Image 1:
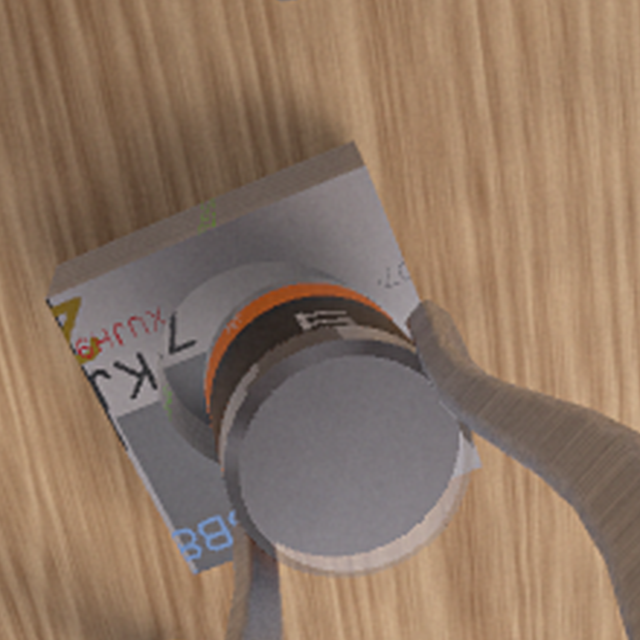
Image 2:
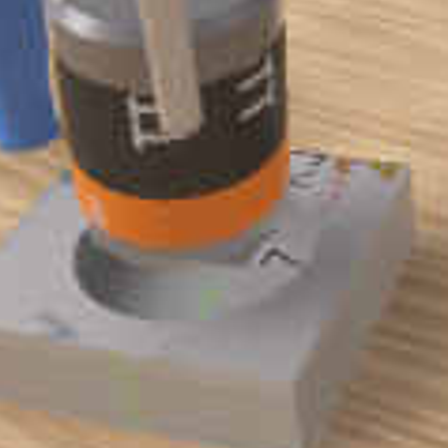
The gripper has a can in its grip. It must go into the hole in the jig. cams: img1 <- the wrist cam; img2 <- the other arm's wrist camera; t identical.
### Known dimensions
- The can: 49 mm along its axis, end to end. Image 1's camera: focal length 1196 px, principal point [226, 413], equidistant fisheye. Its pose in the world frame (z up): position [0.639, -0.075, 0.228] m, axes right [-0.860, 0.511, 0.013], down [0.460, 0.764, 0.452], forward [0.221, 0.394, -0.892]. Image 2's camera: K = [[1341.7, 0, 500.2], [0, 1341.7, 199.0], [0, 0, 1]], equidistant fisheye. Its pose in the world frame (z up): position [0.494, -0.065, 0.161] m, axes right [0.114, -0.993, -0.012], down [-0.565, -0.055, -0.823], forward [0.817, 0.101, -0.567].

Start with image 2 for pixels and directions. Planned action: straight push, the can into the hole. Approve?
Not yet. Tilt the can's rear end 2 deg to the left and 10 deg away from the viewer, pivoting on its leading end. Shift the can 7.8 mm away from the viewer. Then guide it straight in.

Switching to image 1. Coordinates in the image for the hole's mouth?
[273, 372]

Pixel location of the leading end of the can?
[304, 374]

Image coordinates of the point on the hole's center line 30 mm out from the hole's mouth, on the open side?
[281, 446]

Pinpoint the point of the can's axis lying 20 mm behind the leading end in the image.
[321, 407]

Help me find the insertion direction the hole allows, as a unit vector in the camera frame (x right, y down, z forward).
[-0.01, -0.45, 0.89]

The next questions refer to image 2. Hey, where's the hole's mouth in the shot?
[193, 242]

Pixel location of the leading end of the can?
[184, 201]

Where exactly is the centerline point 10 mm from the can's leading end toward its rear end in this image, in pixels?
[180, 158]

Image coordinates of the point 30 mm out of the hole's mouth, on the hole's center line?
[169, 99]

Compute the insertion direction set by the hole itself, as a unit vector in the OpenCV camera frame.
[0.01, 0.82, 0.57]

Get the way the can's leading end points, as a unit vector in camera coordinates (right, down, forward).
[-0.08, 0.72, 0.69]

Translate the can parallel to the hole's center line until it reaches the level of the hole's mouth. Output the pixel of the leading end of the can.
[196, 267]

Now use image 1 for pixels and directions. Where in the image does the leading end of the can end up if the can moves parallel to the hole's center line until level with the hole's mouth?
[298, 343]
